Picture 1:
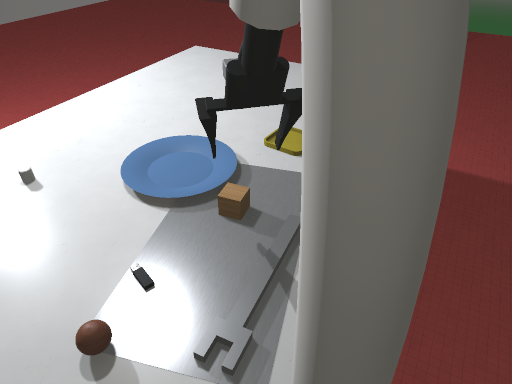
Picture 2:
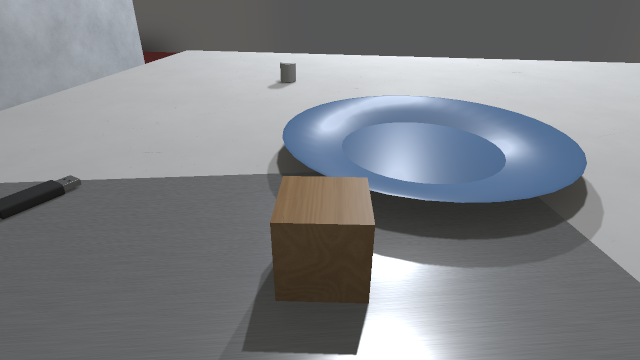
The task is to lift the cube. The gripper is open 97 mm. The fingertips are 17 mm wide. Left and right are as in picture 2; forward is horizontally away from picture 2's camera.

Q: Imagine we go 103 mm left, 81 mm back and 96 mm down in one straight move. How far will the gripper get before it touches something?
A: All the way
